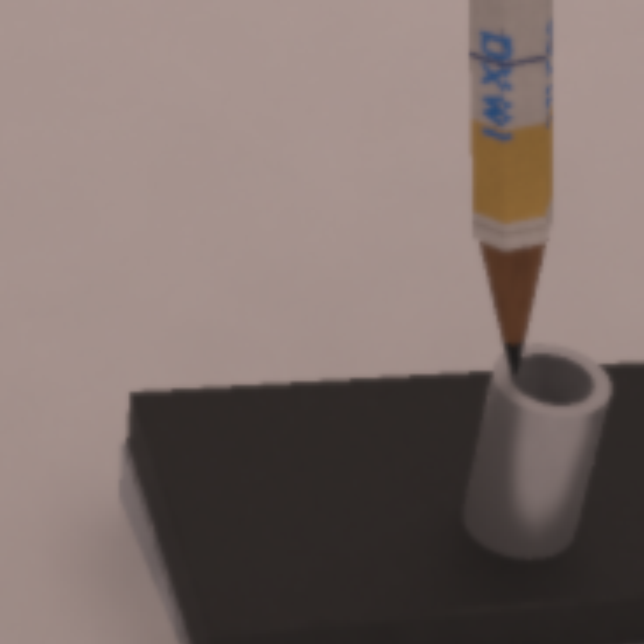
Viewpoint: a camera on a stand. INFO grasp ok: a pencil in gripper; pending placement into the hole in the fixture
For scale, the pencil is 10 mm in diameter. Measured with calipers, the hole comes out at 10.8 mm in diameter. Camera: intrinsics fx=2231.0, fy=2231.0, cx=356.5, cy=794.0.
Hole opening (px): x=552, y=379
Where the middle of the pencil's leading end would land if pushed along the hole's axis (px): x=513, y=373

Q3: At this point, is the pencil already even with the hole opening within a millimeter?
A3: Yes
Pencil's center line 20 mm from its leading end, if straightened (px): x=543, y=233
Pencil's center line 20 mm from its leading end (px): x=512, y=226

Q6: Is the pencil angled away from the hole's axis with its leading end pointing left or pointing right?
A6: Right

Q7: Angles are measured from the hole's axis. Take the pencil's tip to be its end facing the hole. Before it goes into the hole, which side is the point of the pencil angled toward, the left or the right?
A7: It's angled toward the right.

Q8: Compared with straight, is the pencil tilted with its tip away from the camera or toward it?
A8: It's tilted with its tip toward the camera.

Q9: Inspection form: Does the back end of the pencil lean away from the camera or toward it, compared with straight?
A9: The back end leans 2.4° away from the camera.
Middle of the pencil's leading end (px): x=514, y=371
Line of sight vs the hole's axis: 55.3 degrees
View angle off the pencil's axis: 58.5 degrees
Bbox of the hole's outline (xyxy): [509, 353, 594, 405]
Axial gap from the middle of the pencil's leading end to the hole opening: 0.2 mm
